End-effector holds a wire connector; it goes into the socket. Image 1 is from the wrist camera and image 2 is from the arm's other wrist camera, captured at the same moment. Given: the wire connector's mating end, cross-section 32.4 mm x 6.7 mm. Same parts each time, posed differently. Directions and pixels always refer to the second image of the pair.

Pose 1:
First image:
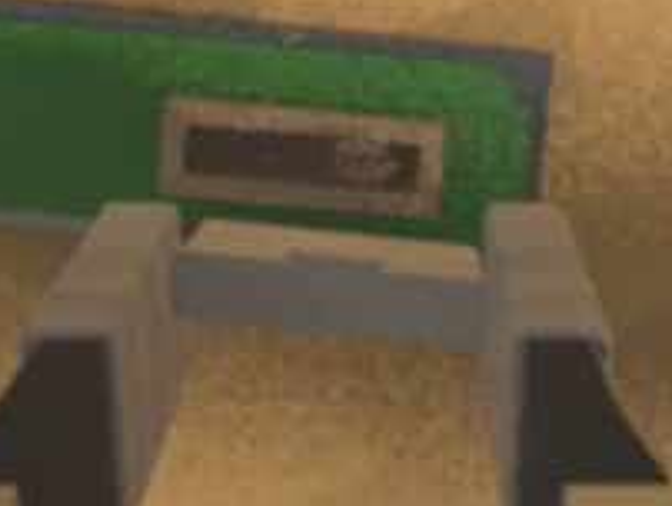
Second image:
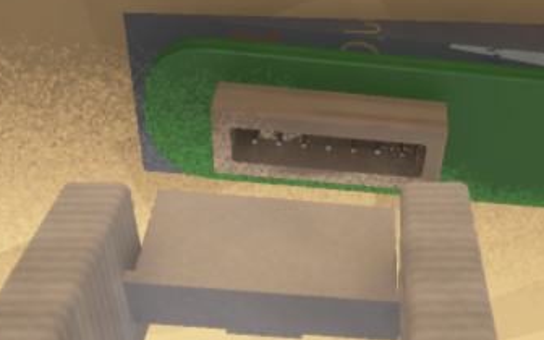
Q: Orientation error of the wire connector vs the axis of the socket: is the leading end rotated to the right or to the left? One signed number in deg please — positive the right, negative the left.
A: -1
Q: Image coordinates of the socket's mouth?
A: [328, 153]

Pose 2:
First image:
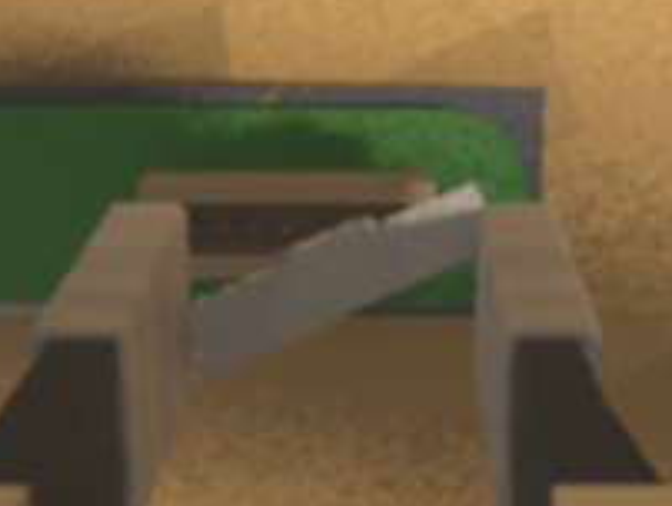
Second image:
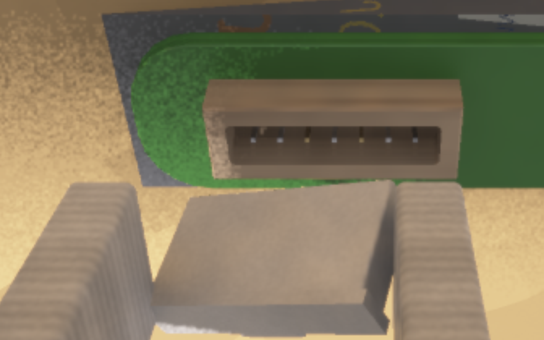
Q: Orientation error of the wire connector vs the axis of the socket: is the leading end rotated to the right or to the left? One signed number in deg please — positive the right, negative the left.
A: 12
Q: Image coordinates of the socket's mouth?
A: [333, 146]

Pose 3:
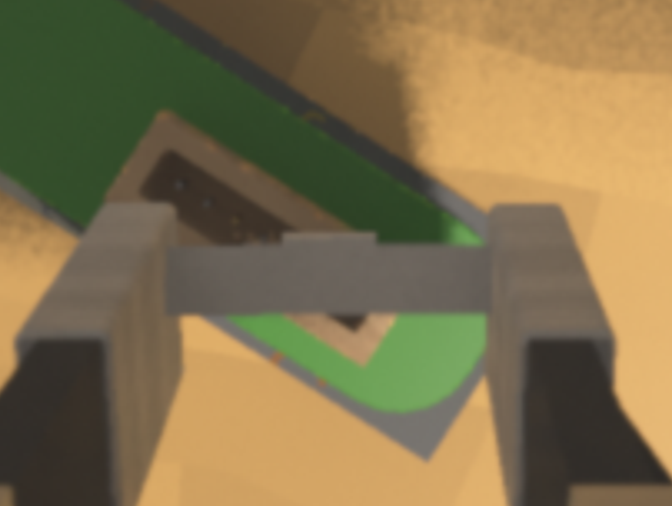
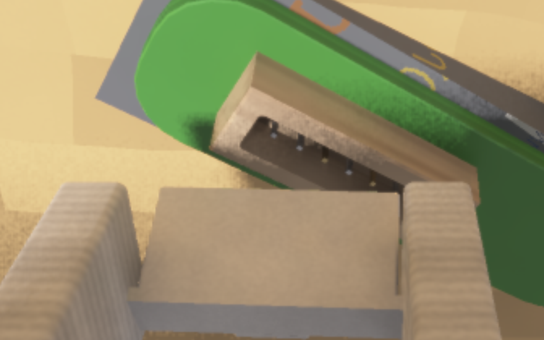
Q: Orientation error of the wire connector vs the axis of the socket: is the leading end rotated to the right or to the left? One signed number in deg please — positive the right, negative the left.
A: 1
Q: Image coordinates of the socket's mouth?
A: [348, 179]

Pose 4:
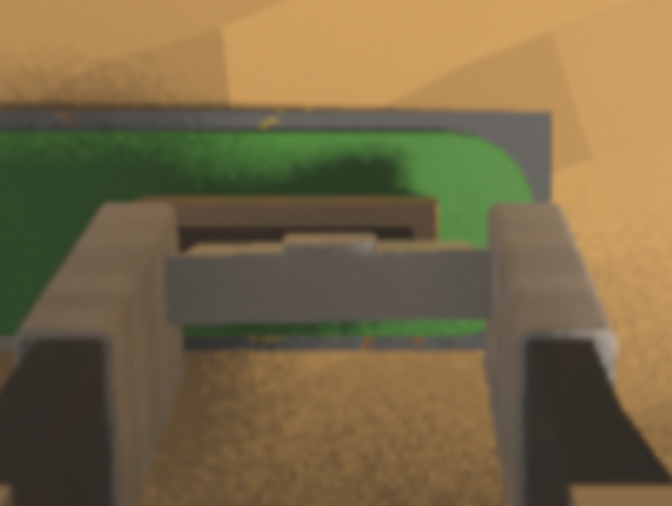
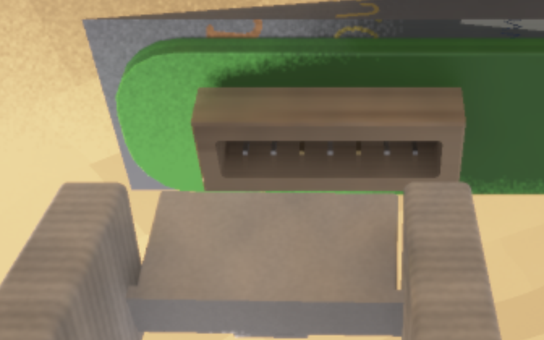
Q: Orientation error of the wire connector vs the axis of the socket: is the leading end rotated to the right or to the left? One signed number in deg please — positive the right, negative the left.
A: 1
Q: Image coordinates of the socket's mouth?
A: [329, 159]

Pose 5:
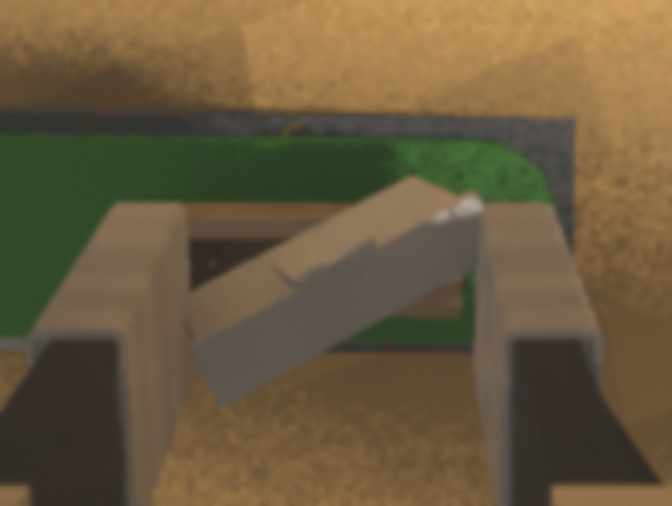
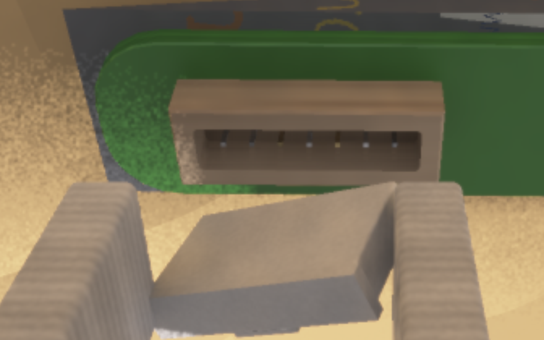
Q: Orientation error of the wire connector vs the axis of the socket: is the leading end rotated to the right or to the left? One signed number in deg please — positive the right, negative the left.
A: 18
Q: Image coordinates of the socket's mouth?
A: [308, 150]

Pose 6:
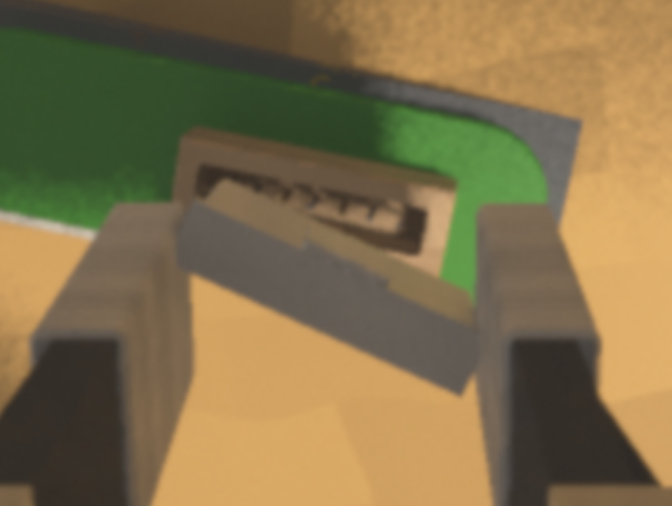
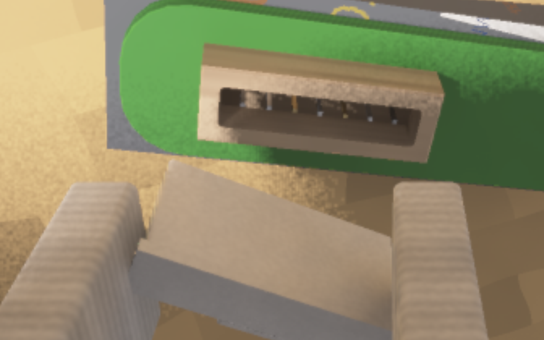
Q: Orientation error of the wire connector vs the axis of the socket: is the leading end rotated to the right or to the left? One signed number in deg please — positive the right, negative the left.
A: 6
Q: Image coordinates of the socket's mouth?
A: [320, 118]
